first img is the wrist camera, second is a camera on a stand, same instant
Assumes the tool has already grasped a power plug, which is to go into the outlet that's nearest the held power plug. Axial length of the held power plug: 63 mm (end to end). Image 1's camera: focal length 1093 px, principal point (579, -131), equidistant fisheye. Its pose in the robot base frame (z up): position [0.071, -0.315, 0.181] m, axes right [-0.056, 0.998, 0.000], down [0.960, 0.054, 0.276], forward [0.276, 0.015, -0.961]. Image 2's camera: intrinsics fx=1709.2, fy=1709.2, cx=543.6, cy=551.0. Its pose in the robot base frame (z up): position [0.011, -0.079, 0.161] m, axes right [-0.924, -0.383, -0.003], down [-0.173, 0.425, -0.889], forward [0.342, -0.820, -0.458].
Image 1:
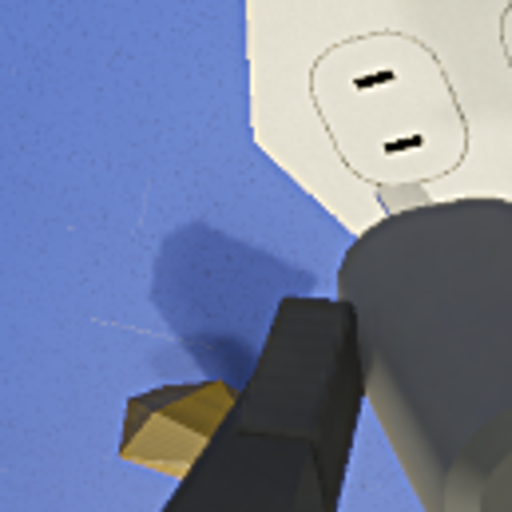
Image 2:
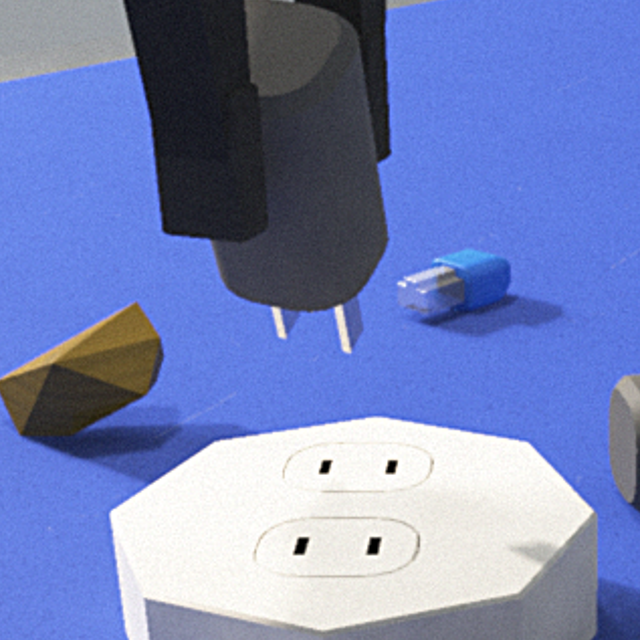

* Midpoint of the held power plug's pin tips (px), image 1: (399, 227)
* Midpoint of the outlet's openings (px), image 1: (389, 112)
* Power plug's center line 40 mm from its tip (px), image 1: (503, 380)
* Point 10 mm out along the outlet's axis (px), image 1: (379, 143)
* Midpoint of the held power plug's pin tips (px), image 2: (321, 334)
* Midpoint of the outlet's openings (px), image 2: (358, 466)
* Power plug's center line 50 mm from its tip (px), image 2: (275, 113)
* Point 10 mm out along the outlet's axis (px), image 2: (355, 418)
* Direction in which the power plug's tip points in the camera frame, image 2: [0.04, 0.60, 0.80]
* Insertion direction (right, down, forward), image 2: [0.00, 0.89, 0.46]
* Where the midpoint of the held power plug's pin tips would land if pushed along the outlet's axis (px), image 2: (331, 476)
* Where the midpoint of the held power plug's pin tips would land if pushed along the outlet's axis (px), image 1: (424, 129)
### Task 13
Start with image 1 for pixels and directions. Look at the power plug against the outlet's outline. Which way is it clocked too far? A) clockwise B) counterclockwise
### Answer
A
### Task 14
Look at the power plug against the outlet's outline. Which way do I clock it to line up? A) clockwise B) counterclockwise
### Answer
B
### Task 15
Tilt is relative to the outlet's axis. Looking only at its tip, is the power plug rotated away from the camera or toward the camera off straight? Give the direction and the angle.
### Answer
Away from the camera, 14.3°
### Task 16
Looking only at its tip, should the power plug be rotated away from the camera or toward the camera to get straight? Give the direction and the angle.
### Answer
Toward the camera, 14.3°
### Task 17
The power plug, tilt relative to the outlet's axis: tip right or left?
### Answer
Left
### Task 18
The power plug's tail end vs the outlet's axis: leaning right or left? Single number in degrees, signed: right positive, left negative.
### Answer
21.8
